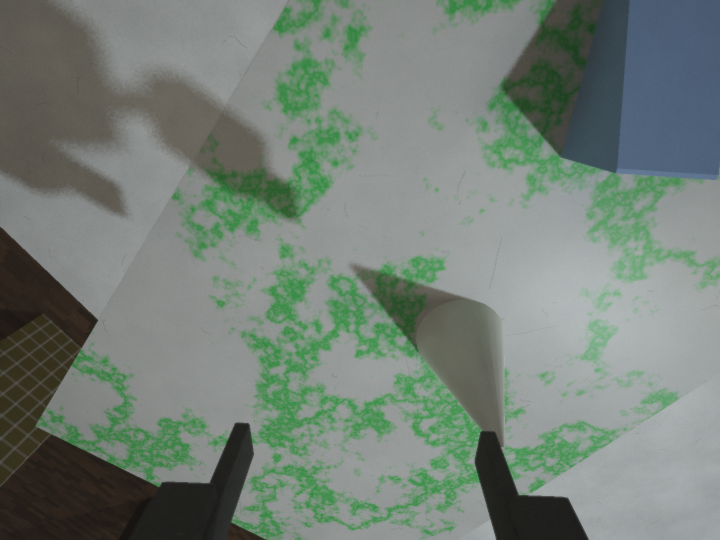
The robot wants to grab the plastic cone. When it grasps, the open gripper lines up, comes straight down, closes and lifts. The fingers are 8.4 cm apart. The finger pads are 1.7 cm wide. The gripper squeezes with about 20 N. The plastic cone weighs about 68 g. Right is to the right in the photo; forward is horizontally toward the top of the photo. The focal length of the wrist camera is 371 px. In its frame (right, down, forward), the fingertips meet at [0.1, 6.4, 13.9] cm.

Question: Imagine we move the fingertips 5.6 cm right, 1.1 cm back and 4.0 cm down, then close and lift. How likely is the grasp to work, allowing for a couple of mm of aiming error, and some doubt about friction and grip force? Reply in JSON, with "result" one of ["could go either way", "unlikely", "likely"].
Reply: {"result": "could go either way"}

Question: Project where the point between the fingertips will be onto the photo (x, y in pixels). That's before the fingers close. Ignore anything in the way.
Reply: [481, 392]

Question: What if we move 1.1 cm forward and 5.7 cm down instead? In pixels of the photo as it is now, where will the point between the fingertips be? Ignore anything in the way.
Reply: [366, 330]

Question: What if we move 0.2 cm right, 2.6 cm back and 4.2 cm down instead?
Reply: [368, 408]

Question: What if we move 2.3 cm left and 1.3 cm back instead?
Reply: [306, 463]

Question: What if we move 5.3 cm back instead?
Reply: [363, 529]
